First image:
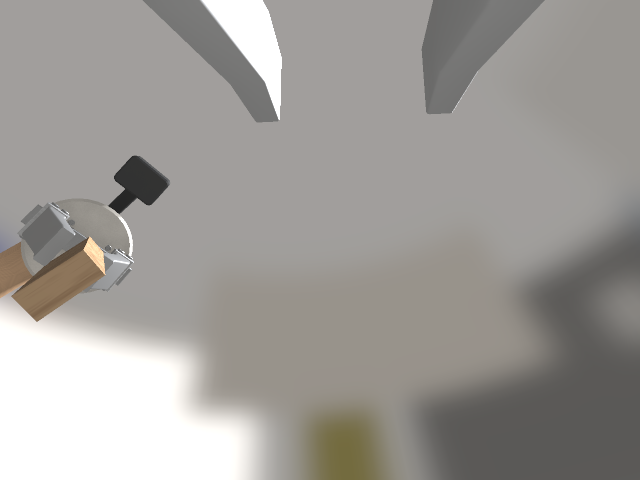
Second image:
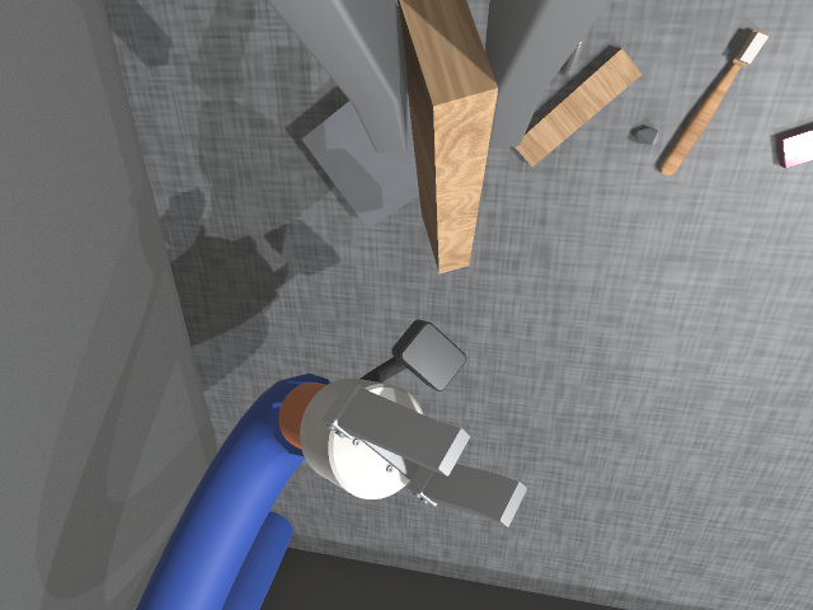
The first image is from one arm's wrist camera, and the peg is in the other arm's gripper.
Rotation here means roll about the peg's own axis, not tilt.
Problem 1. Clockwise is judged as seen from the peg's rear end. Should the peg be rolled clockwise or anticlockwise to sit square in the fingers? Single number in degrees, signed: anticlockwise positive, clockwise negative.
-15
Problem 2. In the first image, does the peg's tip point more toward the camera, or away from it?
Toward
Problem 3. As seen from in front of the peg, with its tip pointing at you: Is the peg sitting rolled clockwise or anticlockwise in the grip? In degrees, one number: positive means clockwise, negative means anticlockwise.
15
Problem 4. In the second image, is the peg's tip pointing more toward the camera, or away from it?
Away
